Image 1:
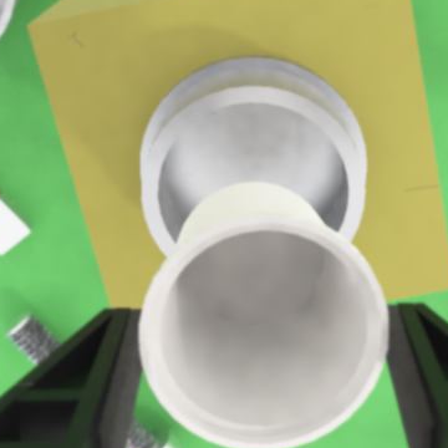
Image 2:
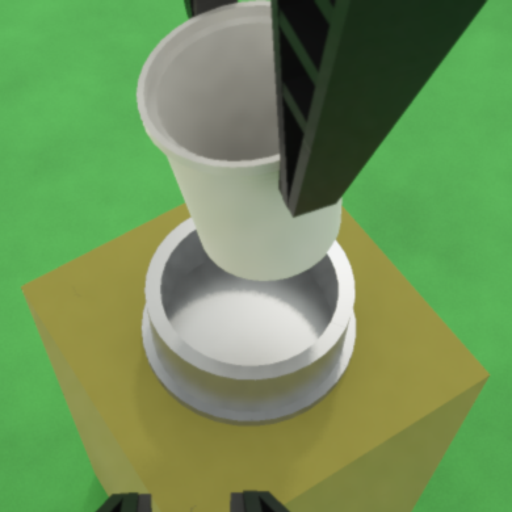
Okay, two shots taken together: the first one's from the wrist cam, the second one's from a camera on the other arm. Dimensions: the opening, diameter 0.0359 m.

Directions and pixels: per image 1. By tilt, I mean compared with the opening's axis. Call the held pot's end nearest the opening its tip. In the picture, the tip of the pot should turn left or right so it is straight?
right
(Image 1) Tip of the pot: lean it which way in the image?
Right
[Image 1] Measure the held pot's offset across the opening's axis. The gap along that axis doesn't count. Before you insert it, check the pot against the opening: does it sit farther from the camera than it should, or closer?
Farther
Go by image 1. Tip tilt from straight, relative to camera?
7° away from the camera.
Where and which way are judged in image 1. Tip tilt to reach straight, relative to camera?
7° toward the camera.
